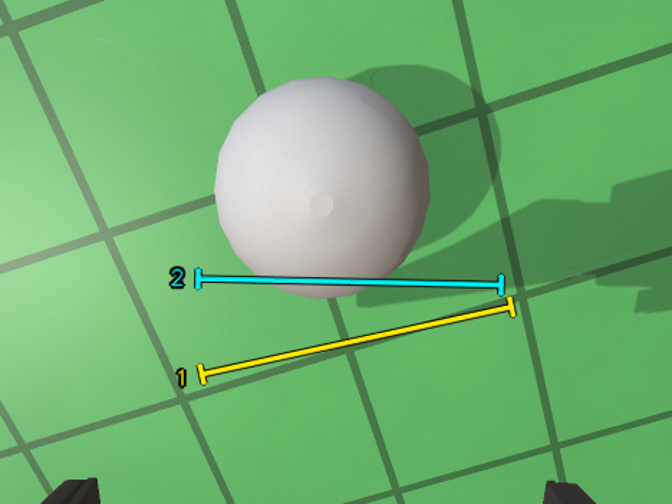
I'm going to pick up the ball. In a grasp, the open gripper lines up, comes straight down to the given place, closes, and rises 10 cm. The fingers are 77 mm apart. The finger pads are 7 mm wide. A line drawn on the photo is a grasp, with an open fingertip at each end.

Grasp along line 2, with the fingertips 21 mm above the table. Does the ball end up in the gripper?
No.
